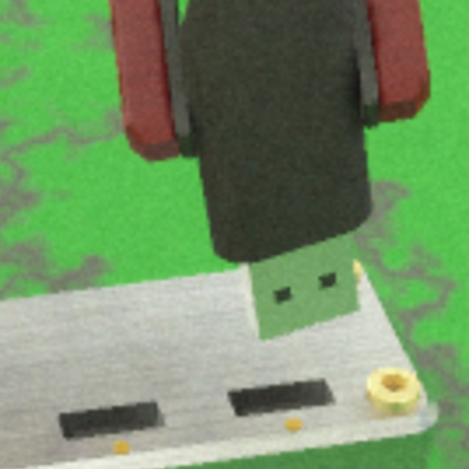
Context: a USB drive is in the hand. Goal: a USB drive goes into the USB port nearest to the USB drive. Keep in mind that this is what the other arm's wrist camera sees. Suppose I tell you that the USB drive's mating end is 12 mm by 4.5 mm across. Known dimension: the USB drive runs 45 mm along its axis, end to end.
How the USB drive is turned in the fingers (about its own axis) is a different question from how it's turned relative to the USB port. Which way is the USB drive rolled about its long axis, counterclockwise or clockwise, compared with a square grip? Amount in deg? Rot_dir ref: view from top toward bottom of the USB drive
Counterclockwise, 15°

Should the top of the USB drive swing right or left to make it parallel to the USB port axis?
Right

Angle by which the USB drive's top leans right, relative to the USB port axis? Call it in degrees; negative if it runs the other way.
-12

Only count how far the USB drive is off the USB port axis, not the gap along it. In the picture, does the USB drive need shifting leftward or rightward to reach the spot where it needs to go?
It needs shifting leftward.

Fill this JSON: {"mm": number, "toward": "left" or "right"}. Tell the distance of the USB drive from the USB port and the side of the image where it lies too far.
{"mm": 1.5, "toward": "right"}
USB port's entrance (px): [281, 397]
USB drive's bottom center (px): [304, 317]
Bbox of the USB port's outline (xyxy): [225, 378, 336, 417]
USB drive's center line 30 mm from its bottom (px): [273, 91]
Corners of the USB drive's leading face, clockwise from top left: [248, 322], [347, 290], [361, 311], [260, 344]
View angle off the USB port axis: 49°
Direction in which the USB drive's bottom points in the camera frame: [0.22, 0.70, 0.67]
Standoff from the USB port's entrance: 12.6 mm
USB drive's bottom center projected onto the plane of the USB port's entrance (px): [293, 400]
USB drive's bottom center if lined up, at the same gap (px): [291, 314]
